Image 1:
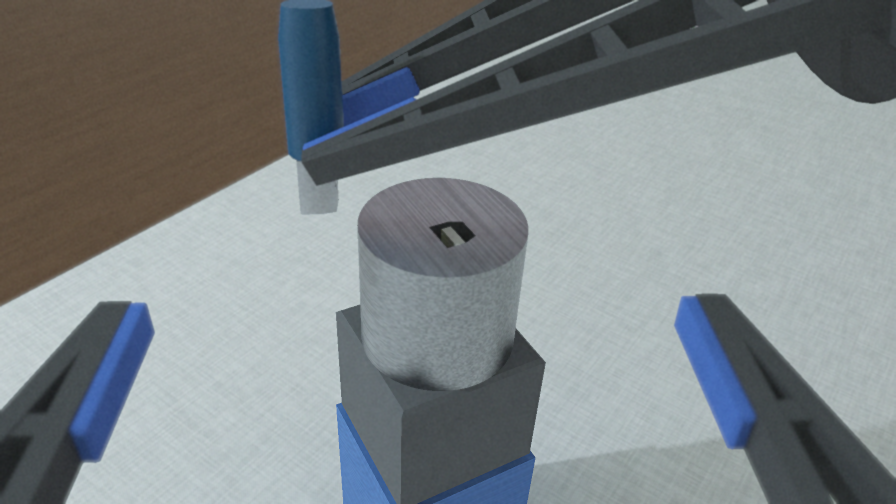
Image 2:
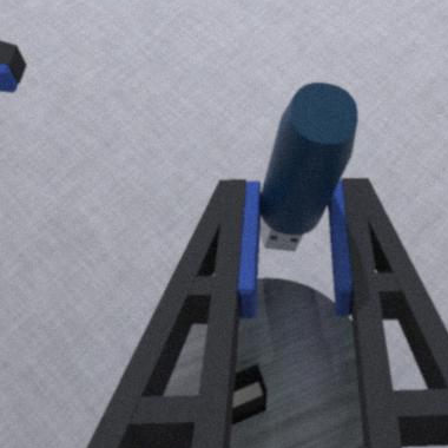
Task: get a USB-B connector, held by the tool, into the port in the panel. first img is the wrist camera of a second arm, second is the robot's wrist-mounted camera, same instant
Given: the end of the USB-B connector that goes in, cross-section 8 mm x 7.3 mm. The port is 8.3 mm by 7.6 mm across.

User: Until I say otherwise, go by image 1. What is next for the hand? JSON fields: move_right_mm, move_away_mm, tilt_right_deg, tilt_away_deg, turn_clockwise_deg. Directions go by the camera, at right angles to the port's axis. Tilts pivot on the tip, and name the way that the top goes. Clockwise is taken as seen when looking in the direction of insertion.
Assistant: {"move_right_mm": 27.9, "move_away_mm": -4.7, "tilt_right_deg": 1, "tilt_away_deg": -9, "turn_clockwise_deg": -25}
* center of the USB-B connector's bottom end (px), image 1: (320, 206)
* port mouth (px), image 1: (453, 232)
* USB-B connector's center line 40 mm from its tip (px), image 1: (307, 9)
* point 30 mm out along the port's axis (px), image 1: (461, 102)
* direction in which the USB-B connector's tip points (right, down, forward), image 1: [-0.02, 0.87, 0.48]
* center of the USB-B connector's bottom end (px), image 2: (281, 231)
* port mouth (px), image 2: (242, 395)
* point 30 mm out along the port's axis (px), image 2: (226, 357)
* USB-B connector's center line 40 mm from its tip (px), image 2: (323, 116)
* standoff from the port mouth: 4 mm
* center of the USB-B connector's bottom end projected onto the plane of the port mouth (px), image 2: (281, 238)
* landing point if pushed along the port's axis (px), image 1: (321, 220)
